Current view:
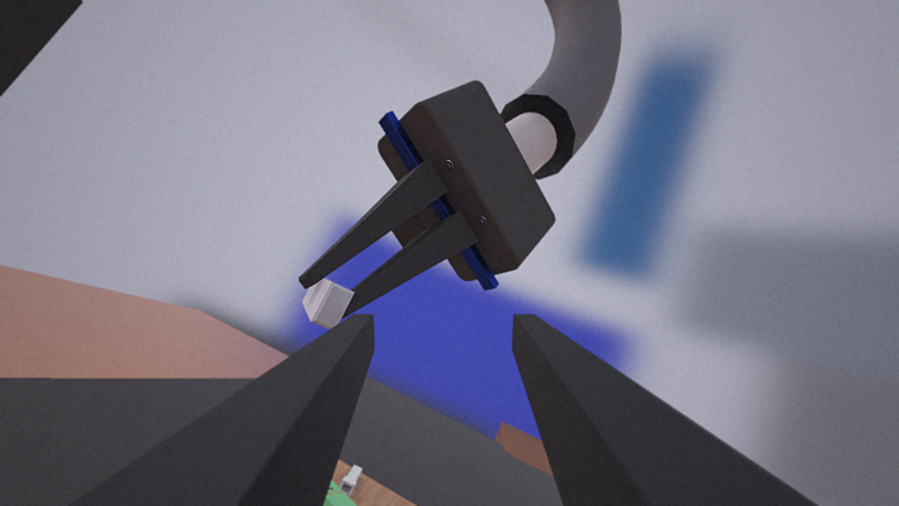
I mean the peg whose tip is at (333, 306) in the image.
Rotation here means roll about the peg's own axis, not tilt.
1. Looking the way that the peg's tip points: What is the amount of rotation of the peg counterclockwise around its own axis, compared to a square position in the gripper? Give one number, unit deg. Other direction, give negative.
-28

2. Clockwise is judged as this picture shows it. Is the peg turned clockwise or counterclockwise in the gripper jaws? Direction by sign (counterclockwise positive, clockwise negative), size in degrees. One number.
+28
